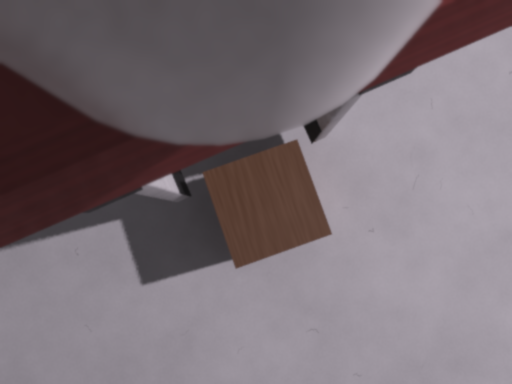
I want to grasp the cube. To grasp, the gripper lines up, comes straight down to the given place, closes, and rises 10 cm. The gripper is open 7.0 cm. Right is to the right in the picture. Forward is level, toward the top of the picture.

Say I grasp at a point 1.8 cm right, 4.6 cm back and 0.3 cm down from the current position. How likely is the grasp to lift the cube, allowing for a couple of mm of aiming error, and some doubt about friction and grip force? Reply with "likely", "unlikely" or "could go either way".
likely
